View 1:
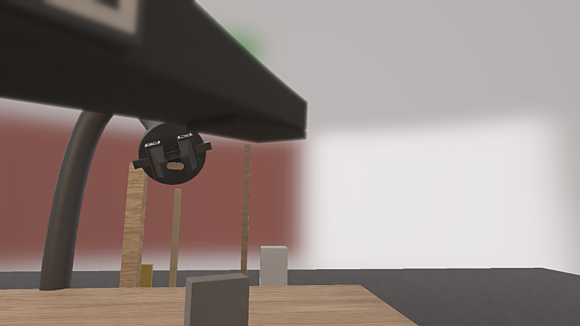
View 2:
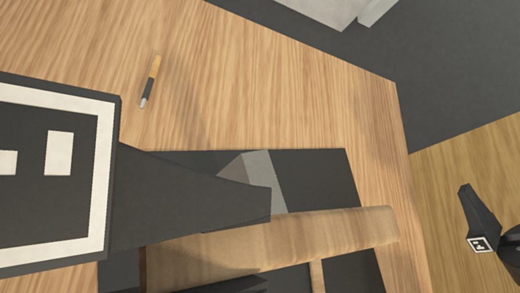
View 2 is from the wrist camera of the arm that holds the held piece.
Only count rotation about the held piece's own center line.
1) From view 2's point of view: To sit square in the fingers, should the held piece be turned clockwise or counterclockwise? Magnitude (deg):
Clockwise, 19°
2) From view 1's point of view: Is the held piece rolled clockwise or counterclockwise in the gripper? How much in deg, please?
Clockwise, 19°
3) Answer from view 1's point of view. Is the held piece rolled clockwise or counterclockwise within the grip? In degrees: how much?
Clockwise, 19°
